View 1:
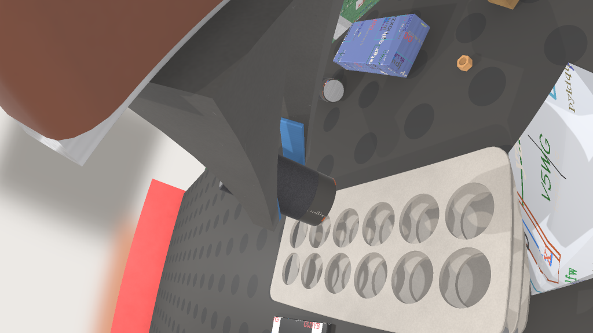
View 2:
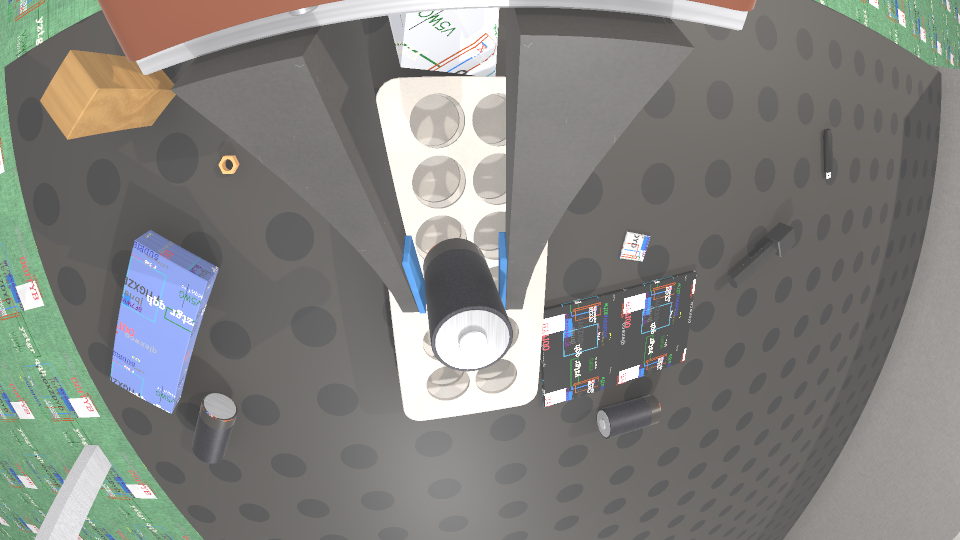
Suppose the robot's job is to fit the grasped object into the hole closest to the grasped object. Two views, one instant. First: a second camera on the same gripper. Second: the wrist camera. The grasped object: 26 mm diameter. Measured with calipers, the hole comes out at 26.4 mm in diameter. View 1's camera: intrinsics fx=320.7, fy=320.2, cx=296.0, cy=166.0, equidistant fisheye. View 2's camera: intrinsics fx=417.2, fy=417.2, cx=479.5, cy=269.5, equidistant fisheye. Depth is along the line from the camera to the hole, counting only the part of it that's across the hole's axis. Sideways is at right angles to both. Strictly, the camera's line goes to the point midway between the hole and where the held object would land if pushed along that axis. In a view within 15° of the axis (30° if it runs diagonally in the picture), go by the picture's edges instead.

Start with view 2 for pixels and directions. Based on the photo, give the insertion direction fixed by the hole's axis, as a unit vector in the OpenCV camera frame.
[-0.23, -0.37, 0.90]
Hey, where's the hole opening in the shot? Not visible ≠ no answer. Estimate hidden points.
[441, 240]
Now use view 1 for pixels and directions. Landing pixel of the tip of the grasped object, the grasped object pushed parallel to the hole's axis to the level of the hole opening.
[379, 222]
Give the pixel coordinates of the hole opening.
[377, 223]
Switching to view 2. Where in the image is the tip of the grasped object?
[454, 266]
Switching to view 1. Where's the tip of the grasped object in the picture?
[322, 201]
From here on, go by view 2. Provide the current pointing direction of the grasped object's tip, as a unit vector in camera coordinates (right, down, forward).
[-0.16, -0.47, 0.87]
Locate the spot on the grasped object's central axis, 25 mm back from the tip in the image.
[462, 298]
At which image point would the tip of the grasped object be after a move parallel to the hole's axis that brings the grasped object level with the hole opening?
[440, 237]
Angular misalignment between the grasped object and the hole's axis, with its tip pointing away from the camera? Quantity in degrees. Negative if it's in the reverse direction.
-5
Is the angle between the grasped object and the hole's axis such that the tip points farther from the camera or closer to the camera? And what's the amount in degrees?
5 degrees closer
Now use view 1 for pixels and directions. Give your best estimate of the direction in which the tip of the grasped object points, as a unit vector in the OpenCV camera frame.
[0.88, 0.38, 0.29]
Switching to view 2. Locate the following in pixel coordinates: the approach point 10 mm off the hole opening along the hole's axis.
[444, 246]
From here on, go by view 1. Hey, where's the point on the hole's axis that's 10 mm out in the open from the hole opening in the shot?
[365, 219]
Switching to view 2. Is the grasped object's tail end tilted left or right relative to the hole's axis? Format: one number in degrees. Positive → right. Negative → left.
-6
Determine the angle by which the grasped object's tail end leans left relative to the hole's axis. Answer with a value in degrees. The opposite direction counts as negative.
6
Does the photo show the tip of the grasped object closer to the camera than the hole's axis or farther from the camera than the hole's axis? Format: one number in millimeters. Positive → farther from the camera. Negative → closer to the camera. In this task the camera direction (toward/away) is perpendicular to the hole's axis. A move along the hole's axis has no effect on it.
-1.7
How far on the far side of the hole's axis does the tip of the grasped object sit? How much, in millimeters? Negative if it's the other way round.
-1.7
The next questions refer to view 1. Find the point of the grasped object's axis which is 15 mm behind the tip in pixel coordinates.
[296, 191]
